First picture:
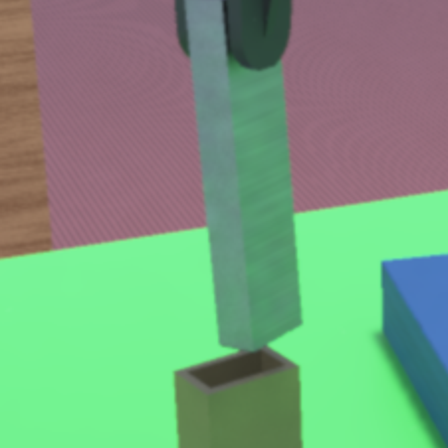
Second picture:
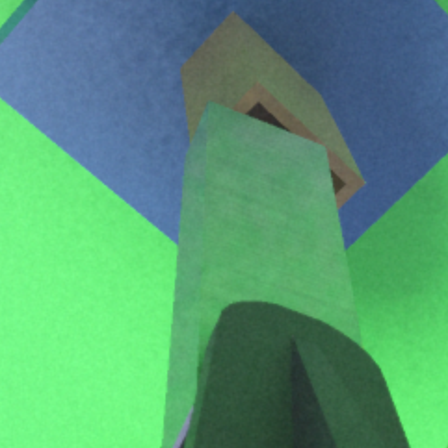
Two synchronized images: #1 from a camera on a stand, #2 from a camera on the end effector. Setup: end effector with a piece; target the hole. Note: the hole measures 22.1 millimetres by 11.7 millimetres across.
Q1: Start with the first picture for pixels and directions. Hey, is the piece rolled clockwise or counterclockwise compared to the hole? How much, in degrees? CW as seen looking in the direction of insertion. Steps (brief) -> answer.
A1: Across its tip, its midline runs from [245, 333] to [277, 339]
Matched to the hole, that would run from [251, 331] to [271, 341]
So it's rolled about 22° counterclockwise
=> 22° counterclockwise
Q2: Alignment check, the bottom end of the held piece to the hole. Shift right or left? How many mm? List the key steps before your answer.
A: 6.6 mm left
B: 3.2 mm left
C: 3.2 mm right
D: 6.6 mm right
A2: Tip at [261, 336], hole at [236, 368]
Gap along the axis ≈ 6.9 mm
Pushed straight in, it lands at [262, 361]
Its miss has a component of 26.3 px right
Scale that way ≈ 4.01 px/mm
Offset = 26.3 / 4.01 = 6.6 mm
=> A
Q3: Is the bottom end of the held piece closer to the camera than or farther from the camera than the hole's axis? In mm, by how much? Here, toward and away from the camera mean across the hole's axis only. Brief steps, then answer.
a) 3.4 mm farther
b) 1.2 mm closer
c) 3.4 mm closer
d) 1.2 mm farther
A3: The first picture: tip at [261, 336], hole at [236, 368]
The second picture: tip at [255, 150], hole at [279, 167]
Let g be the gap along the axis, d the offset away from the first picture's camera, and s the offset to the right in the first picture
s ≈ 6.6 mm
In the first picture it looks 7.7 mm out along the axis: 0.9 g + 0.44 d = 7.7
In the second picture it looks -3.0 mm across the axis (right is positive): -1.0 d + 0.06 s = -3.0
Solving: g = 6.9 mm, d = 3.4 mm
=> a
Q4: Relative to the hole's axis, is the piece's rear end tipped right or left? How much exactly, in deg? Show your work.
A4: Tip at [261, 336]
50 mm back along its center line: [244, 142]
If it were straight, that would be at [253, 147]
The difference has a component of 9.0 px left
At about 4.18 px/mm, that's 9.0 / 4.18 = 2.2 mm
Its rear end leans asin(2.2 / 50) = 3° that way, so its tip points right
=> 3° left
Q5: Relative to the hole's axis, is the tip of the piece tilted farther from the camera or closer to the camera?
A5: closer
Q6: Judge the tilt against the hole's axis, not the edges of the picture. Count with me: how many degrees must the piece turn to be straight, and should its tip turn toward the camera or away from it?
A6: 5 degrees, away from the camera.
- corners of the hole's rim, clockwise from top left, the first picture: [186, 371], [261, 348], [286, 364], [210, 388]
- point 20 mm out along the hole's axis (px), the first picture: [232, 295]
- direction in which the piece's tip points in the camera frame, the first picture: [0.09, 0.93, 0.36]
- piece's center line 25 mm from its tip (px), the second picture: [258, 214]
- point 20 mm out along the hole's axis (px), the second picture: [293, 208]
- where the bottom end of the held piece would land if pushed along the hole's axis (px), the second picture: [251, 137]
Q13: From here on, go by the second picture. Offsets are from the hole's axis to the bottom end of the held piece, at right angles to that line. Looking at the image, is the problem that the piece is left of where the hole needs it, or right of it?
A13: It's left of it.
